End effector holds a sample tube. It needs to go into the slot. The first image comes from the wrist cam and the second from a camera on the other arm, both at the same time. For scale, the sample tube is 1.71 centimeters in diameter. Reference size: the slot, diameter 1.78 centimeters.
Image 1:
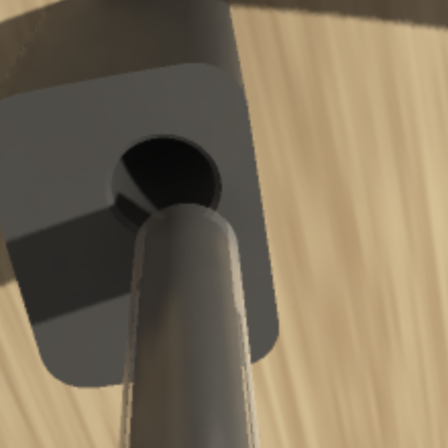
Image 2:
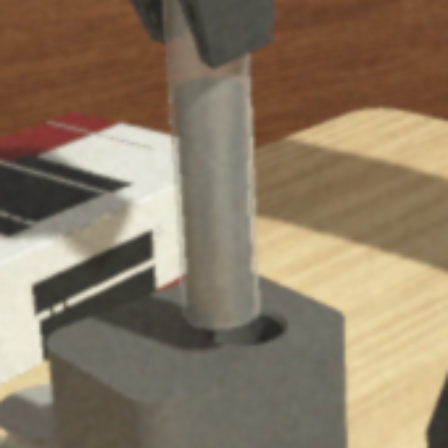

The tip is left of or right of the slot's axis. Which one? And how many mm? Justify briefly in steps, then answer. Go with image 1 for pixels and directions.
Tip at (186, 247), slot at (163, 188)
Gap along the axis ≈ 6.6 mm
Pushed straight in, it lands at (186, 229)
Its miss has a component of 24.3 px right
Scale that way ≈ 5.85 px/mm
Offset = 24.3 / 5.85 = 4.2 mm
Answer: Right, 4.2 mm
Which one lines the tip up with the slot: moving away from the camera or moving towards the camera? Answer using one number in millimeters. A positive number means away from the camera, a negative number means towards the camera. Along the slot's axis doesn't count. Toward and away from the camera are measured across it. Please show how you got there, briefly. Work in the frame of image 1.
Image 1: tip at (186, 247), slot at (163, 188)
Image 2: tip at (221, 315), slot at (244, 326)
Let g be the gap along the axis, d the offset away from image 1's camera, and s the offset to the right in image 1
s ≈ 4.2 mm
In image 1 it looks 9.6 mm out along the axis: 0.41 g + 0.91 d - 0.03 s = 9.6
In image 2 it looks 2.7 mm out along the axis: 0.9 g - 0.21 d - 0.39 s = 2.7
Solving: g = 6.6 mm, d = 7.7 mm
Answer: -7.7
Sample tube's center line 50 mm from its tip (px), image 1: (188, 439)
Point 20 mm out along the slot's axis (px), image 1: (160, 242)
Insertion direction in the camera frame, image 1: [-0.02, -0.60, 0.80]
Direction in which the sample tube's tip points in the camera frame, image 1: [-0.03, -0.60, 0.80]
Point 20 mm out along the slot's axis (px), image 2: (240, 246)
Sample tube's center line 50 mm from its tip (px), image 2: (209, 101)
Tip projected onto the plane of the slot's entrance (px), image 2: (222, 341)
